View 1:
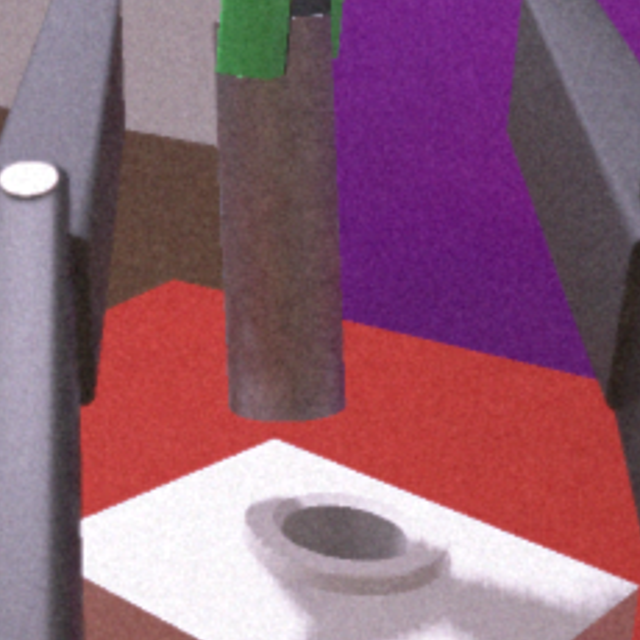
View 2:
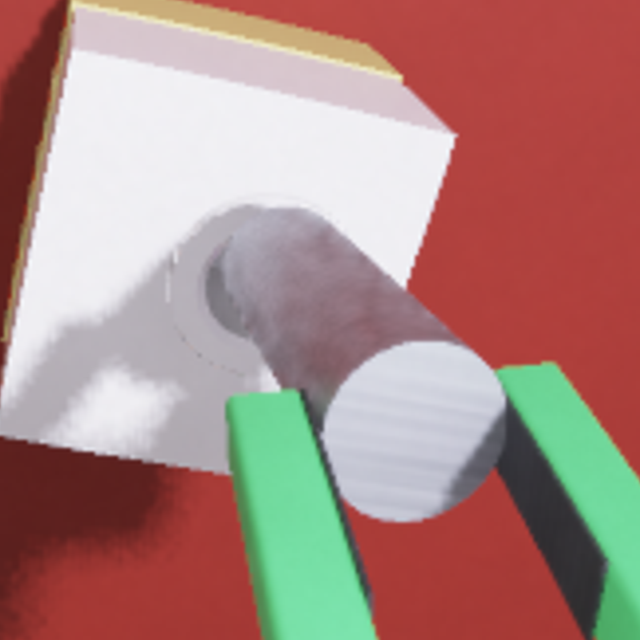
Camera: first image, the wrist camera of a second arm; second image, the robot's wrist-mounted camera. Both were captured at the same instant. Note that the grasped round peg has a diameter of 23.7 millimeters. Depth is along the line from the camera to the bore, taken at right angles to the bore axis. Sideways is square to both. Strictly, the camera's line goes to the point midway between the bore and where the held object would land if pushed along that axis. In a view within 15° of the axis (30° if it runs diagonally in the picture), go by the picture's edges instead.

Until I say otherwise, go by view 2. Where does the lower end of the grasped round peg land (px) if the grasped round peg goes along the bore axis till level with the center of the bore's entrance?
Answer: (268, 225)

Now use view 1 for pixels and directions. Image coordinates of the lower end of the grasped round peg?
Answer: (287, 405)

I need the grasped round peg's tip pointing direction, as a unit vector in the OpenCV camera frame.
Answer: [0.04, 1.00, 0.05]

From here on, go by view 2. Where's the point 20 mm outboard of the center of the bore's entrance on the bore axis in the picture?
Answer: (281, 334)

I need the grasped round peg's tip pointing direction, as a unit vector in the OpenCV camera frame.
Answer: [-0.05, -0.31, 0.95]

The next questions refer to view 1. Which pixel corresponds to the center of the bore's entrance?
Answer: (345, 524)

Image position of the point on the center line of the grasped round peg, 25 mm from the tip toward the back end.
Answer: (282, 283)

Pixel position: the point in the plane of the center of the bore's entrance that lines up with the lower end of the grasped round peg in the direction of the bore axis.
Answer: (278, 504)

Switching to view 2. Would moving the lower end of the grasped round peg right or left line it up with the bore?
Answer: left

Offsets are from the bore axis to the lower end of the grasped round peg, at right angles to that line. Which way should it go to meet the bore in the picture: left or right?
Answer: Left

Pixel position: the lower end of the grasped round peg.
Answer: (285, 267)

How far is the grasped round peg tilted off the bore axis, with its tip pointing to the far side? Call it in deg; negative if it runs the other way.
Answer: 8

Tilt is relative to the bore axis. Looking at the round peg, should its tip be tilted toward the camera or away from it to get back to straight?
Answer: toward

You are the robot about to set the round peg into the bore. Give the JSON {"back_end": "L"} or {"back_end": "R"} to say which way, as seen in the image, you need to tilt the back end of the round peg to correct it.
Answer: {"back_end": "L"}

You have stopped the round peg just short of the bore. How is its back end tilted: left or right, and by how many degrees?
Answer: Right, 5°

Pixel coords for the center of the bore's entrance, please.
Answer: (266, 291)

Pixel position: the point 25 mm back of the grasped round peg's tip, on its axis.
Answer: (316, 306)

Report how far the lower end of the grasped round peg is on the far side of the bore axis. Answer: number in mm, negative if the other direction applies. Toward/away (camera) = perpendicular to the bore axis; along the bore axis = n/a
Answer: -13.9

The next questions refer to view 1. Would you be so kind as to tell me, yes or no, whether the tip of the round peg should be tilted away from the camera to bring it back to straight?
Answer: Yes

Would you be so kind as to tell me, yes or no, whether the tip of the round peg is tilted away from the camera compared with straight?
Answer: No
